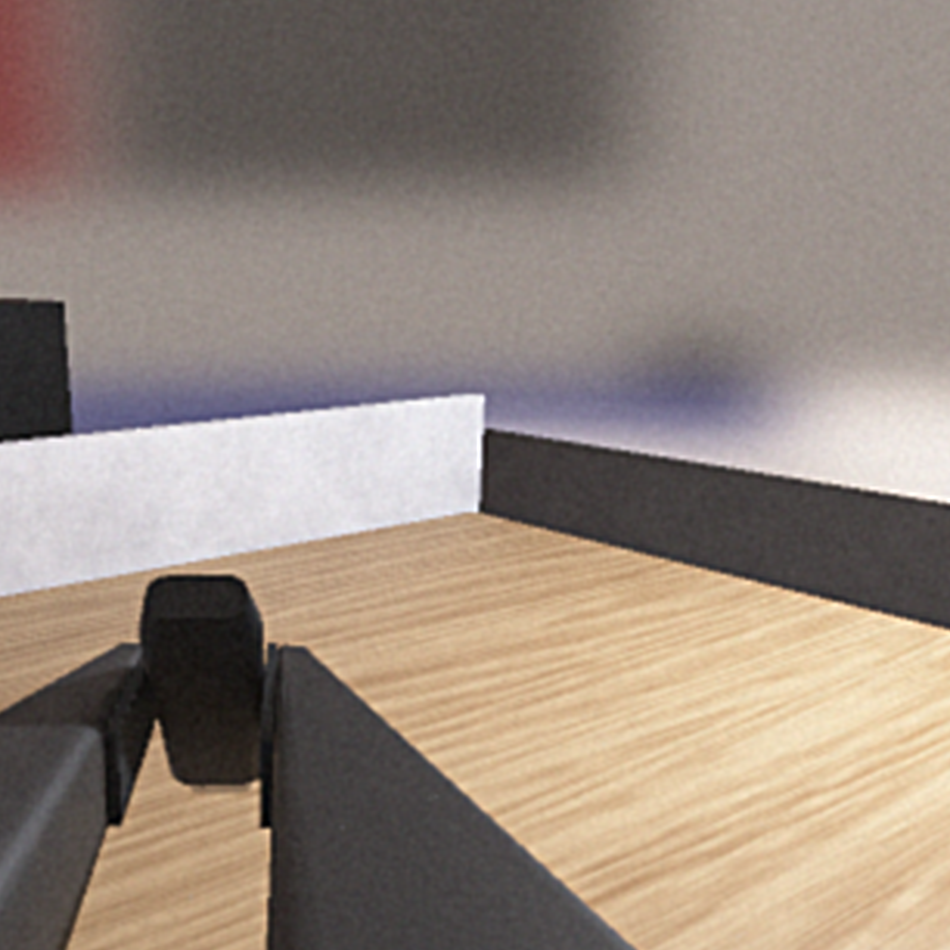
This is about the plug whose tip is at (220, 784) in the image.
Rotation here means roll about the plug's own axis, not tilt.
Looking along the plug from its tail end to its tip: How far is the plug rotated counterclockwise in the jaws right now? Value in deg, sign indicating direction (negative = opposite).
2
